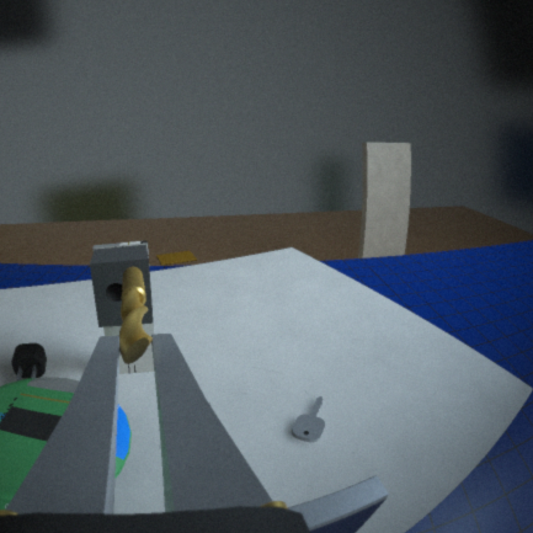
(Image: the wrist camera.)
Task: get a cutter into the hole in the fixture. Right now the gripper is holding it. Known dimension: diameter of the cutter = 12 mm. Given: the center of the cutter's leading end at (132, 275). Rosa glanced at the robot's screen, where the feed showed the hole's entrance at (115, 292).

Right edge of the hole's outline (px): (126, 292)
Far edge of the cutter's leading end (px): (132, 283)
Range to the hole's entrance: 21.8 cm
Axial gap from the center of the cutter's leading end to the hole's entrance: 10.3 mm
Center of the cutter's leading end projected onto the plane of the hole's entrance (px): (132, 269)
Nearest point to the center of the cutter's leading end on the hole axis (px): (115, 299)
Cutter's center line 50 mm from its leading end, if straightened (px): (133, 315)
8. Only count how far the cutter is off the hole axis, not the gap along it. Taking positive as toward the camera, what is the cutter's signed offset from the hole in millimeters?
+16.6 mm
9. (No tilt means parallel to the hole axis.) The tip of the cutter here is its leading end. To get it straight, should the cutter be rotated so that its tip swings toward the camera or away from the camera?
Toward the camera
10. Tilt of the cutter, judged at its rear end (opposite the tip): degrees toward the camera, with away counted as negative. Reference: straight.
8°
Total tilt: 8°
